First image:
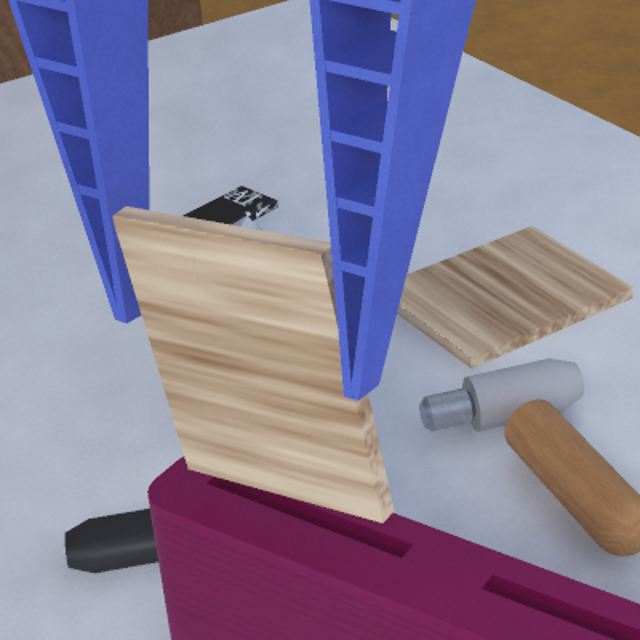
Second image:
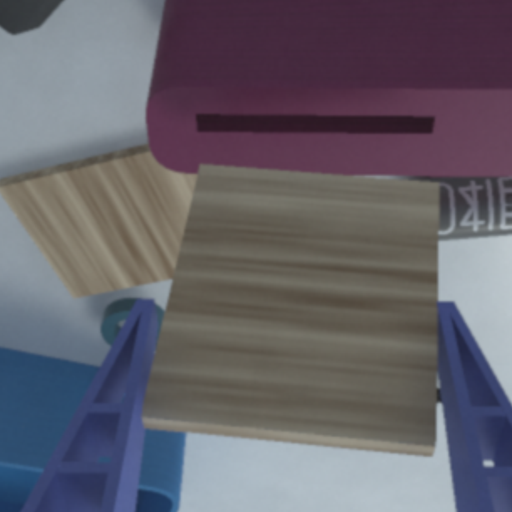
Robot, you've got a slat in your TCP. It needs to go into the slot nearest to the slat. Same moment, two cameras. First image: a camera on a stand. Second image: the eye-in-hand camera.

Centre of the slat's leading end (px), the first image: (288, 489)
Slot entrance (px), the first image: (307, 513)
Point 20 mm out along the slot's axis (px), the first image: (299, 437)
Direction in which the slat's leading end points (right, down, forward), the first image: [0.14, 0.85, 0.51]
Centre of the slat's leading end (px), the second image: (318, 179)
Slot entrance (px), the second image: (315, 124)
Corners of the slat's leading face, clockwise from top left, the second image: (200, 163), (439, 181), (436, 196), (201, 177)
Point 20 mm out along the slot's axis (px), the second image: (316, 185)
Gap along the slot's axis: 10.8 mm
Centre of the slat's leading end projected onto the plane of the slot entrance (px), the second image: (317, 147)
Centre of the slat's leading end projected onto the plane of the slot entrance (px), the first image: (292, 530)
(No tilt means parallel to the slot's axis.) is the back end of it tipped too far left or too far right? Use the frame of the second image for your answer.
left
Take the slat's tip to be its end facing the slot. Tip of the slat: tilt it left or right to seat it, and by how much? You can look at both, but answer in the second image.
Left by 6°
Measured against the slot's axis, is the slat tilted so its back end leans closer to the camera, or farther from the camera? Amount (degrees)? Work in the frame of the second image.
Farther, 4°
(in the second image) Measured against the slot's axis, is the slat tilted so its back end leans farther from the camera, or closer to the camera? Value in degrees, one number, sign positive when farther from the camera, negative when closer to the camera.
+4
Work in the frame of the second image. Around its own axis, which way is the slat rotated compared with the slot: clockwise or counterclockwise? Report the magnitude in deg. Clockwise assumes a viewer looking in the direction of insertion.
0°
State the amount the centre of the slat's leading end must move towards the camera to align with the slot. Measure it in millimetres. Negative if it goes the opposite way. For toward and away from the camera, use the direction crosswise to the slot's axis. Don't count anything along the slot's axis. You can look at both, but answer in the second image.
+6.3
